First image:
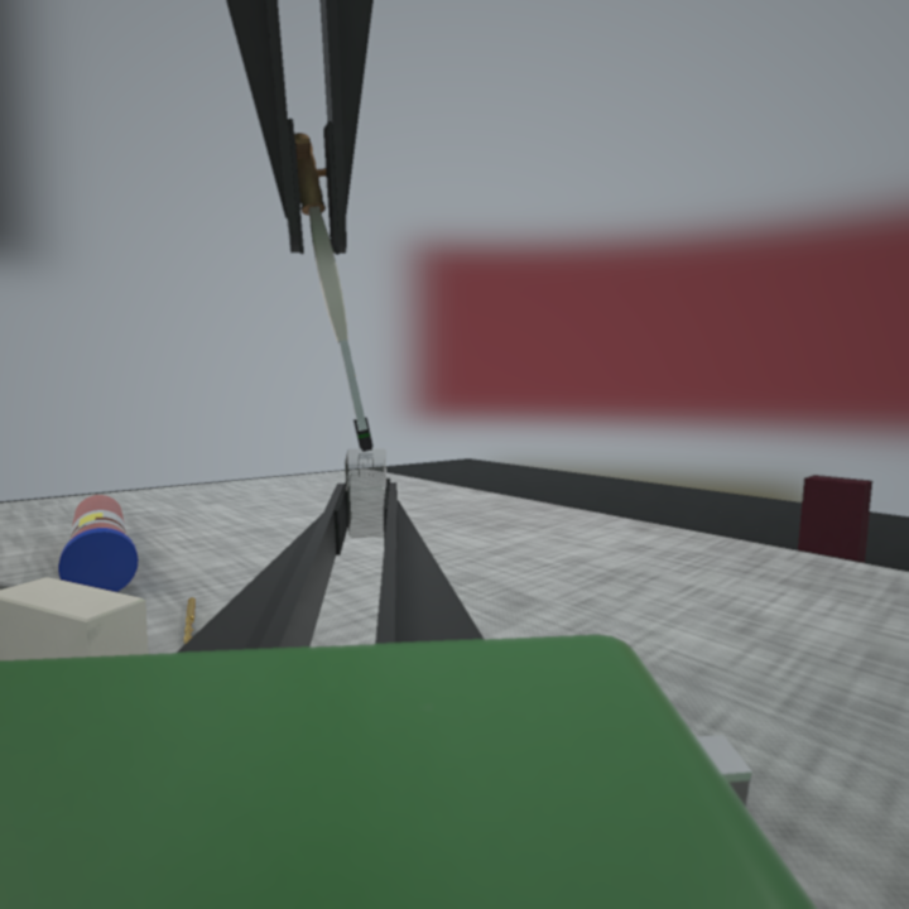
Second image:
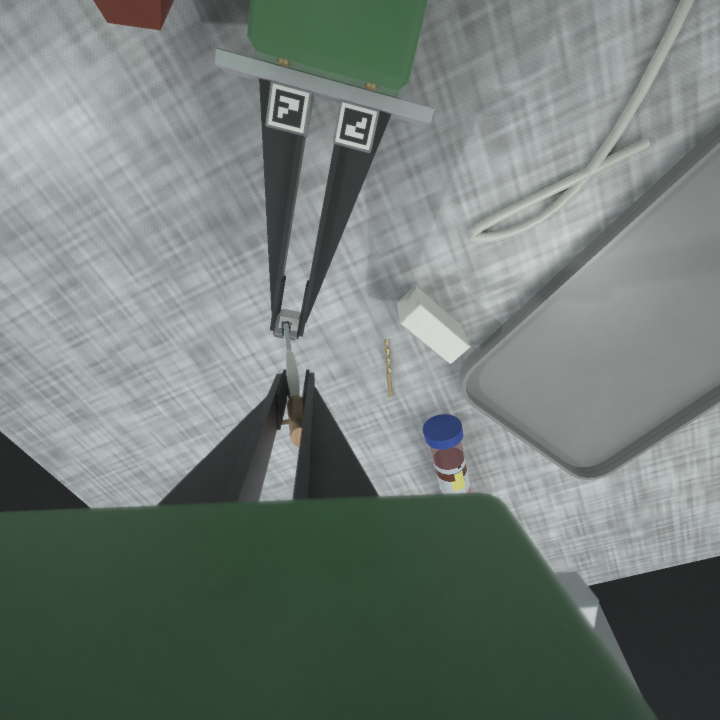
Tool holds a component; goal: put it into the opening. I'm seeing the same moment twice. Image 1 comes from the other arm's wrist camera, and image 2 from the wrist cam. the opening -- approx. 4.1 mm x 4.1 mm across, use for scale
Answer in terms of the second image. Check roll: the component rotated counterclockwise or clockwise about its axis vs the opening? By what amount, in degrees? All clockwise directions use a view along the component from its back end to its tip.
Can't tell exactly from this view: probably between 16 degrees clockwise and 16 degrees counterclockwise. I'd look again from closer, or from another side.
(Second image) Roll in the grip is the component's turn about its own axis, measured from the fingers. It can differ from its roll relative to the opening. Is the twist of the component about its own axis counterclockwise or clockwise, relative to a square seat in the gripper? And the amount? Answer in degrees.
Can't tell exactly from this view: somewhere between 13 degrees clockwise and 19 degrees counterclockwise. A closer look or another angle would help.
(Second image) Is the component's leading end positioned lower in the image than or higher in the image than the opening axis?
higher
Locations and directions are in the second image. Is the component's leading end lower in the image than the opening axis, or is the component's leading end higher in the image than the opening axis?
higher
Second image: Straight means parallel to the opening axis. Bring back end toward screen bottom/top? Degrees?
Toward screen top, 17°
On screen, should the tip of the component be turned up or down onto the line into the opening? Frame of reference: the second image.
down
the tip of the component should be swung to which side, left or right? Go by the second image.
right
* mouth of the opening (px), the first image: (365, 456)
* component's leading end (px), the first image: (367, 450)
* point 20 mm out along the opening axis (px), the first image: (362, 387)
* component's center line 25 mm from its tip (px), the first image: (347, 360)
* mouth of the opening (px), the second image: (286, 328)
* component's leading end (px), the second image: (285, 323)
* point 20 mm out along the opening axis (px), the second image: (282, 337)
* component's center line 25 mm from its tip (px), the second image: (288, 350)
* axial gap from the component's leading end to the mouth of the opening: 2.7 mm
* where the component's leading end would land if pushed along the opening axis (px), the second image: (285, 322)
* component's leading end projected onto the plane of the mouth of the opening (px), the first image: (367, 459)
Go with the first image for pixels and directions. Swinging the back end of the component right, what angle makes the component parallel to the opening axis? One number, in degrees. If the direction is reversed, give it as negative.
10
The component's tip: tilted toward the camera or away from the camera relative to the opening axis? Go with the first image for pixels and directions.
toward
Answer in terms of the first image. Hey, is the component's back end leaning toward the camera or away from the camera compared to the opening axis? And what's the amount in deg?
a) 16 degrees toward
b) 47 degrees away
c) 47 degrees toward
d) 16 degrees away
d
